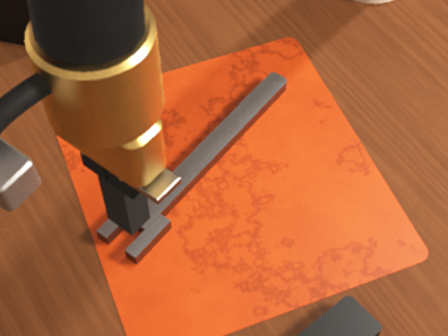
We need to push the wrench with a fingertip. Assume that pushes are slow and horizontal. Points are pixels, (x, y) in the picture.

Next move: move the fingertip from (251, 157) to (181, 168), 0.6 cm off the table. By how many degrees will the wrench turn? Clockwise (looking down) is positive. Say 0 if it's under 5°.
0
